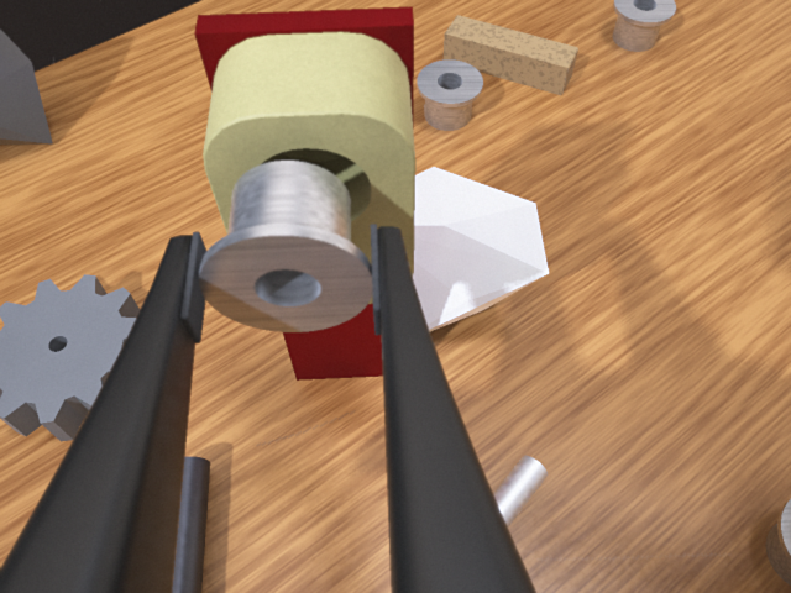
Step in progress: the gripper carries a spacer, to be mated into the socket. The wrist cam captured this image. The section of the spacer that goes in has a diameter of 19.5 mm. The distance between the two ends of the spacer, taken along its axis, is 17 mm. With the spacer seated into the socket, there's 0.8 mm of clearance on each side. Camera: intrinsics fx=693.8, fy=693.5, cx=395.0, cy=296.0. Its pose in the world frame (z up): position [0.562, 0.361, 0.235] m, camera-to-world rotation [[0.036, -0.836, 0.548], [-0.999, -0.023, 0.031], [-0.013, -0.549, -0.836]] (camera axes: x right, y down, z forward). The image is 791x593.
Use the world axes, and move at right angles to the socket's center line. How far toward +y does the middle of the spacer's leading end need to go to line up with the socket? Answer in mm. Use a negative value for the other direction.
-3
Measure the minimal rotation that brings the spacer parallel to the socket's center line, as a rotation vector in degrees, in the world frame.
[0, 0, 0]
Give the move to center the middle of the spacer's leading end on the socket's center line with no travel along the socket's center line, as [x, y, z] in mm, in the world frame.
[0.2, -2.8, -3.2]
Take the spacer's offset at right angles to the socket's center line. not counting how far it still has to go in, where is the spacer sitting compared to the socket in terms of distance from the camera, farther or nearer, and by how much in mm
nearer, 3 mm
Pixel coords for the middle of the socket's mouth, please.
(311, 192)
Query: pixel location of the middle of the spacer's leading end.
(291, 202)
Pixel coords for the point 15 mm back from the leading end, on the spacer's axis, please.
(288, 275)
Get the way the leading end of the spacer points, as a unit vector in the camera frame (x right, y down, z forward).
[-0.05, -0.83, 0.55]
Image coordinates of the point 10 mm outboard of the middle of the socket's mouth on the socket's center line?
(310, 237)
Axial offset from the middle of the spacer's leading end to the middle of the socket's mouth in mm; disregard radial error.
5 mm
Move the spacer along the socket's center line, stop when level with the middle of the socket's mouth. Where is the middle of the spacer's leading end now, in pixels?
(292, 180)
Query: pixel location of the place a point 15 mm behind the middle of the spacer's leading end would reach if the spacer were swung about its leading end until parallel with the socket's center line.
(288, 275)
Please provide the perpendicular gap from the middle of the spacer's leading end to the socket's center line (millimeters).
4 mm
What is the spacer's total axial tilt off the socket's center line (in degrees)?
0°
